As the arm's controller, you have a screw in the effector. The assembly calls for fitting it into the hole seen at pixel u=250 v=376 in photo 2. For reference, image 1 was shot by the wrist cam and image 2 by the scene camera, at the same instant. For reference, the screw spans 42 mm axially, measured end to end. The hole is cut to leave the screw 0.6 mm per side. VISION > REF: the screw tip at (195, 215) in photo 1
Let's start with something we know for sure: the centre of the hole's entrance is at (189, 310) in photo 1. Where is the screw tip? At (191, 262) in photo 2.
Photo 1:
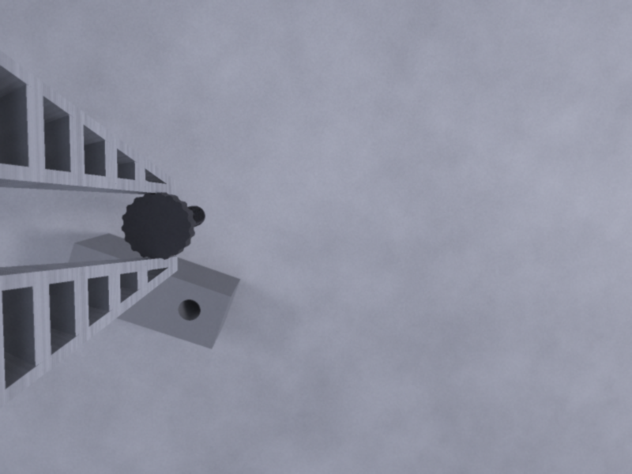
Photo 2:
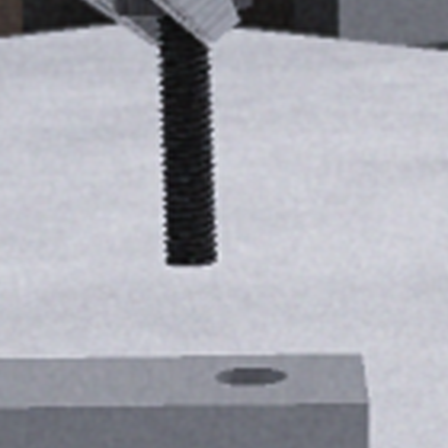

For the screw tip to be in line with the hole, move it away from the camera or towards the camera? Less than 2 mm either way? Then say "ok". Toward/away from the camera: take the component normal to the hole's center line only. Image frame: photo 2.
Towards
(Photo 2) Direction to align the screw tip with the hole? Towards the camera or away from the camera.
Towards
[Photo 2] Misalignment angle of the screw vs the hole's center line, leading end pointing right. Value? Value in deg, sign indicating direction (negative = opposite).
+1
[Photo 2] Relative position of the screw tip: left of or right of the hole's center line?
Left
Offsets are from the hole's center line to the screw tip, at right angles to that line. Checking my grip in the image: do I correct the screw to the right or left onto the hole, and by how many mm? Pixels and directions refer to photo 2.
Right, 7.7 mm
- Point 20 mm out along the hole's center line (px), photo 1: (174, 328)
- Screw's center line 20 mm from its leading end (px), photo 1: (179, 220)
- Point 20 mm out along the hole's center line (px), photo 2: (248, 224)
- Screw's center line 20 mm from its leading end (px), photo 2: (186, 125)
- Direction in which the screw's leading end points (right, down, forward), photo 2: [0.08, 0.97, 0.25]
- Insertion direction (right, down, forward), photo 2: [0.07, 0.96, 0.26]
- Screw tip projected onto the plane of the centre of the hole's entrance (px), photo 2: (192, 307)
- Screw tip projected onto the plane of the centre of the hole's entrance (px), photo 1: (199, 214)
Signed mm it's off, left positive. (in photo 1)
-6.1 mm
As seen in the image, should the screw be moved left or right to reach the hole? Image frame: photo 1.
Left
